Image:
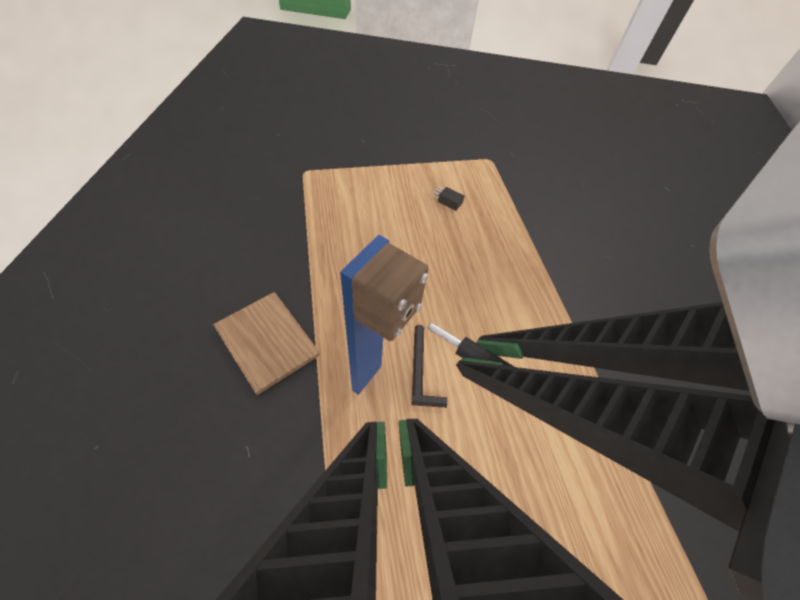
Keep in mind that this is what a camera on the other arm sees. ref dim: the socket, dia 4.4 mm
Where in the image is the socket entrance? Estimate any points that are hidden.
(409, 313)
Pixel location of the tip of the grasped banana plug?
(429, 325)
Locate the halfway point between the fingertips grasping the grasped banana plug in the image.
(472, 355)
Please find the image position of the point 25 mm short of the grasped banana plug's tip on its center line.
(473, 353)
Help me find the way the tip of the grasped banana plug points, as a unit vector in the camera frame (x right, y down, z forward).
[-0.82, -0.50, 0.28]
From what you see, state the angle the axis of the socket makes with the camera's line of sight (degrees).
76 deg
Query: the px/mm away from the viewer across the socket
0.5
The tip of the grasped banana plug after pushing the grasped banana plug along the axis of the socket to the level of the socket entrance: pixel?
(409, 313)
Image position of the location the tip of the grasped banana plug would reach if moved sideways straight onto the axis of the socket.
(429, 325)
